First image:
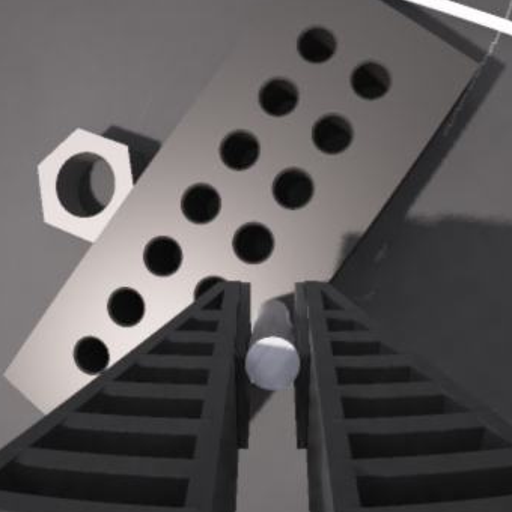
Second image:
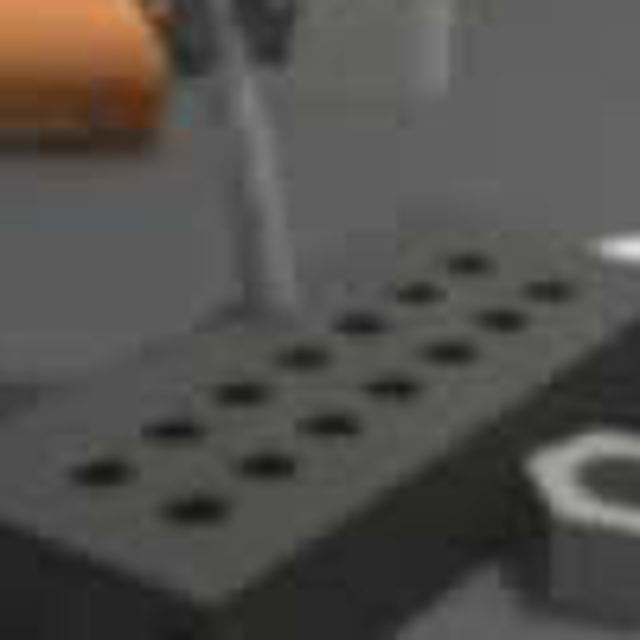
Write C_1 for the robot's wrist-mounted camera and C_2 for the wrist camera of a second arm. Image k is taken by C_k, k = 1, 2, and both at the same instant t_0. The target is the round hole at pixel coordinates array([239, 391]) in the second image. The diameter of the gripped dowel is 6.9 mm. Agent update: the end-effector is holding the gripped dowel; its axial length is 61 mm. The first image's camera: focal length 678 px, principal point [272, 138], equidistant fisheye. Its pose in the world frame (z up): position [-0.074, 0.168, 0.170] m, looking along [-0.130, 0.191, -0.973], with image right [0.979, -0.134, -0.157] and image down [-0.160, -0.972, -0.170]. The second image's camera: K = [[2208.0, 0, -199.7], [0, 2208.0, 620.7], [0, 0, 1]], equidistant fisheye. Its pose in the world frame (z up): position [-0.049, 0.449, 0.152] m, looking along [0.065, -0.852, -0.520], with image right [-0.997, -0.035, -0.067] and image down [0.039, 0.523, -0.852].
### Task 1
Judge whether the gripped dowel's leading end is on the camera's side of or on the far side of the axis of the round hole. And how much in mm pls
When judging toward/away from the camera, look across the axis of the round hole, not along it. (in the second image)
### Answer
Far side, 28 mm

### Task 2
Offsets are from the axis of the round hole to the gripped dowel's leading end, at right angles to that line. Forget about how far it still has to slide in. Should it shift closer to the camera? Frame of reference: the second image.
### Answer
Yes

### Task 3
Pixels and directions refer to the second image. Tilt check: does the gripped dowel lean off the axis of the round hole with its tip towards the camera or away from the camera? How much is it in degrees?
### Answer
Towards, 1°

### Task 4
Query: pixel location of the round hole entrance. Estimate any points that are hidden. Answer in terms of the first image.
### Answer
[293, 188]

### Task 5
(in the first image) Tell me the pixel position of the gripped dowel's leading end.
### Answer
[272, 314]

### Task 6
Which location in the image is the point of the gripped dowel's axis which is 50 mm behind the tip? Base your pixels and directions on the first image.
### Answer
[272, 350]

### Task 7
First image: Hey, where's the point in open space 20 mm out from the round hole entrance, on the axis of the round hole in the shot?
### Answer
[279, 178]

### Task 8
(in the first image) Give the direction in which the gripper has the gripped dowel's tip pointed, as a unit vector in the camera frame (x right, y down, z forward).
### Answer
[0.00, 0.16, 0.99]

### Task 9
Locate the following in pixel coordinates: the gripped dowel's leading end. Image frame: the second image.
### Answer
[268, 305]

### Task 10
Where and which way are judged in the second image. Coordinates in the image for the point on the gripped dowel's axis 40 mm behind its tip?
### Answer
[228, 39]

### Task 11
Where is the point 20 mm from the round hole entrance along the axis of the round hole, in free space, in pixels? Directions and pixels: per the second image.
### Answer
[242, 251]

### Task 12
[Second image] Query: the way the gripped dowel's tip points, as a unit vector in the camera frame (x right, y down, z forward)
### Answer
[0.22, 0.85, 0.47]

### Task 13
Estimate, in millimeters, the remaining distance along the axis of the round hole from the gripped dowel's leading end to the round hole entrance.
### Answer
1 mm

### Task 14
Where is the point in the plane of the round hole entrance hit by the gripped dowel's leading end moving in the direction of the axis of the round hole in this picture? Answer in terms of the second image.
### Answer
[268, 309]

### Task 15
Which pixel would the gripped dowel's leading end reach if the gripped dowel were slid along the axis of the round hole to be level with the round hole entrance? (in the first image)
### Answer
[273, 314]

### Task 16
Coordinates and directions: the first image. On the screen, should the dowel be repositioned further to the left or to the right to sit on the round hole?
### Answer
It should be repositioned further to the right.
